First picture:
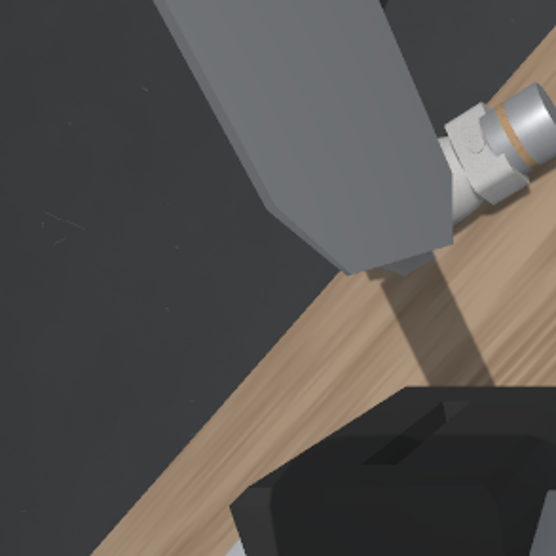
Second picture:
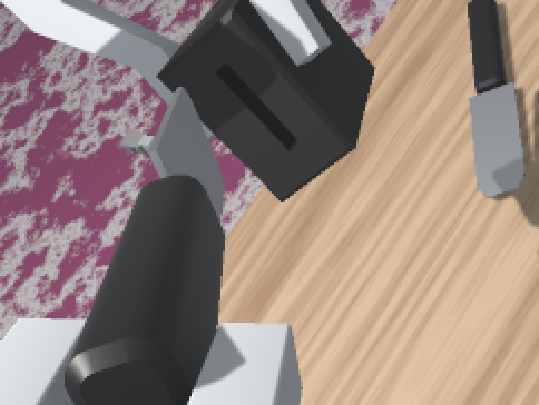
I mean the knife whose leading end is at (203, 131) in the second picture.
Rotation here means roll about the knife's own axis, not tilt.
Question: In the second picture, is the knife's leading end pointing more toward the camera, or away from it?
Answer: away

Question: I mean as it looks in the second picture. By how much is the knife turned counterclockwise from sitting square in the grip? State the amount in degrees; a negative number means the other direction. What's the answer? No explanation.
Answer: +15

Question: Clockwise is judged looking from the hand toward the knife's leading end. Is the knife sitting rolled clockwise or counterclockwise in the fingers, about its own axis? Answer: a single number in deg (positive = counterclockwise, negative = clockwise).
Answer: +15

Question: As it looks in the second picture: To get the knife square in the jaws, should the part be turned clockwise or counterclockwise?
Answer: clockwise

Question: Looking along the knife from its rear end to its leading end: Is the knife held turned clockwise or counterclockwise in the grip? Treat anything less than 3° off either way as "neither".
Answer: counterclockwise
